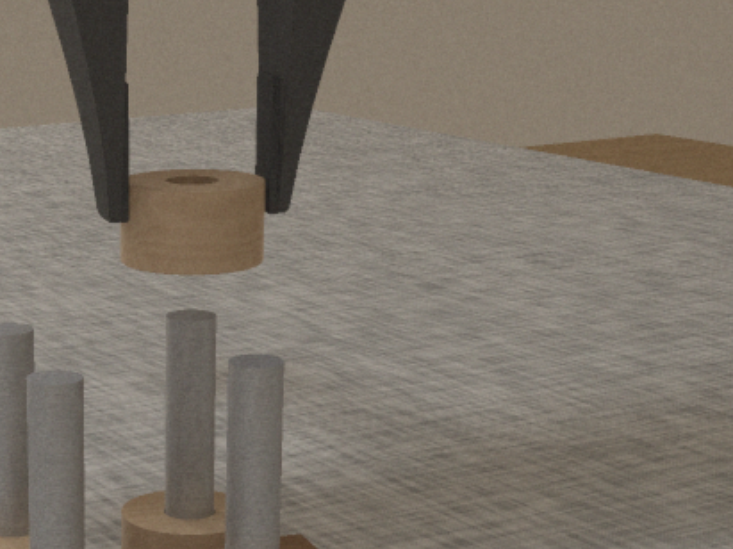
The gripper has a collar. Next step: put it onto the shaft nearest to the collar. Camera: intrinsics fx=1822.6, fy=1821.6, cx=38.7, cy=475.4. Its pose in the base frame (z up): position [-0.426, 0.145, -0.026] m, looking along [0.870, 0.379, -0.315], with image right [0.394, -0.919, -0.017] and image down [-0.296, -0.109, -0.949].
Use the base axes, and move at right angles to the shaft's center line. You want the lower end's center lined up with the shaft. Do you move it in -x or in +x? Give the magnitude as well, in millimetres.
0.2 mm +x

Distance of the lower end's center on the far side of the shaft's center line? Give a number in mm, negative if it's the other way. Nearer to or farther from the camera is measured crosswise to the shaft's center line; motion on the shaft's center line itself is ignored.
-0.2

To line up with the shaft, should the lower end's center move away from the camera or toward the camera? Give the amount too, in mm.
0.2 mm away

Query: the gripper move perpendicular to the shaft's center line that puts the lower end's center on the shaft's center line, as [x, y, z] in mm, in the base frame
[0.2, 0.1, 0.0]

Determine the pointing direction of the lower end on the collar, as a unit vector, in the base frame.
[0.00, 0.00, -1.00]

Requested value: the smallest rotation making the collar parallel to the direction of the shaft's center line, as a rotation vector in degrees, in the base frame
[0, 0, 0]

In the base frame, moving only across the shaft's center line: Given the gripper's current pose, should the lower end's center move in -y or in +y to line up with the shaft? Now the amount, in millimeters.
0.1 mm +y

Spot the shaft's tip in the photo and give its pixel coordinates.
x=191, y=315

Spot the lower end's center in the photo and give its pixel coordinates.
x=191, y=260

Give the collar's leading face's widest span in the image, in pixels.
142

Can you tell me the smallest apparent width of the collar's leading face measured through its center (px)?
29

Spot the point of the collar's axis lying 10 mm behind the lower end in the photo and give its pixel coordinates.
x=192, y=213

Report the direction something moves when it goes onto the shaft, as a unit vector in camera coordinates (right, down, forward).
[0.02, 0.95, 0.31]

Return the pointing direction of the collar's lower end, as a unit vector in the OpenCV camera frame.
[0.02, 0.95, 0.31]

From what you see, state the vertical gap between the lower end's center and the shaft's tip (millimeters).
11.8

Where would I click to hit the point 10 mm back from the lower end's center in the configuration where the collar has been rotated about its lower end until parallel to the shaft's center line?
x=192, y=213

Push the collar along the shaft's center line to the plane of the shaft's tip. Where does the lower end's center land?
x=191, y=315
